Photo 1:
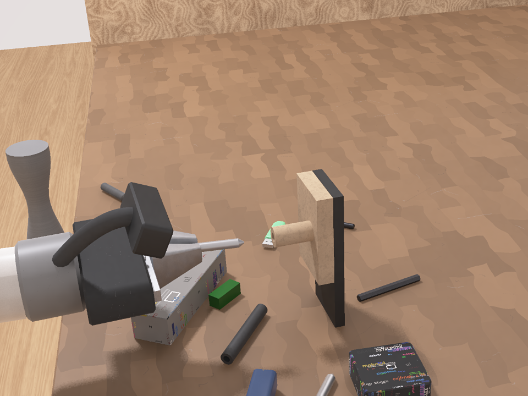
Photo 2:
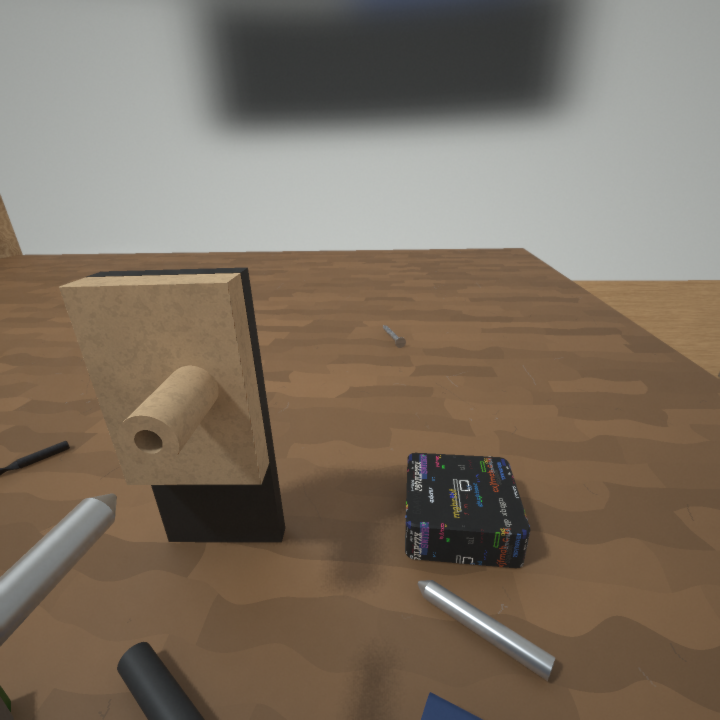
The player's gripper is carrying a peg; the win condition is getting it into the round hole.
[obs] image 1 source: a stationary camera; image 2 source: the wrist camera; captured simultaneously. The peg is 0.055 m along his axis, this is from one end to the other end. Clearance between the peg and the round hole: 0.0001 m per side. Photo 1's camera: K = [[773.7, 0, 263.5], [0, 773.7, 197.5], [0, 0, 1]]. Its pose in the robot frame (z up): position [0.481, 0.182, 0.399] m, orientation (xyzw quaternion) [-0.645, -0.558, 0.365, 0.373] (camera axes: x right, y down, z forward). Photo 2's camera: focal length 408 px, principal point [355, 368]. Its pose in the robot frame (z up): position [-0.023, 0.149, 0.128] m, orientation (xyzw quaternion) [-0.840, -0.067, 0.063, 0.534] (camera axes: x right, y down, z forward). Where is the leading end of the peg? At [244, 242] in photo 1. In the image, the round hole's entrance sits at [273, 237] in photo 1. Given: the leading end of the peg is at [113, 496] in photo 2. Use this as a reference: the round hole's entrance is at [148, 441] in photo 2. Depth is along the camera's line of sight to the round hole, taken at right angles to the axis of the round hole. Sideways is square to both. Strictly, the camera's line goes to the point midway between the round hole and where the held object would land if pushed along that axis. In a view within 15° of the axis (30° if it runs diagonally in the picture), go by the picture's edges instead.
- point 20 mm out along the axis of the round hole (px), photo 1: [251, 241]
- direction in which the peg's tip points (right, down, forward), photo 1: [0.99, -0.11, 0.06]
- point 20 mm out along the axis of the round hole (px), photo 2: [109, 488]
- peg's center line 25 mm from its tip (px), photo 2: [13, 597]
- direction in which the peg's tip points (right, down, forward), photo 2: [0.18, -0.44, 0.88]
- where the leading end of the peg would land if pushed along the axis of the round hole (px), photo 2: [167, 429]
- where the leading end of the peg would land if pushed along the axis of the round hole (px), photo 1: [275, 236]

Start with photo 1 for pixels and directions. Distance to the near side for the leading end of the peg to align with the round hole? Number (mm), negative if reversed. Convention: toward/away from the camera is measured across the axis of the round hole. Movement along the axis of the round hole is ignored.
-8.1

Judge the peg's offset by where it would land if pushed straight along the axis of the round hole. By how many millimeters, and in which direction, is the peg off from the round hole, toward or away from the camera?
8.1 mm toward the camera

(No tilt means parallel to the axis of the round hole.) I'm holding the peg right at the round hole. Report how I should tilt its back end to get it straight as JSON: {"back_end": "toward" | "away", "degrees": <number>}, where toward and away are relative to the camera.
{"back_end": "toward", "degrees": 8}

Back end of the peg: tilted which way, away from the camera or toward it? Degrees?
Away from the camera, 8°

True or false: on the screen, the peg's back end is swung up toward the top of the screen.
True

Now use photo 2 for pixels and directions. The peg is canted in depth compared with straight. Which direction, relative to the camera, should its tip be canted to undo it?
Away from the camera

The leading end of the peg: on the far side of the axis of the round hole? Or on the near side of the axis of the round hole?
near side

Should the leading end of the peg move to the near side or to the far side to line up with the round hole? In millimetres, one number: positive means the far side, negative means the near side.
+7.9
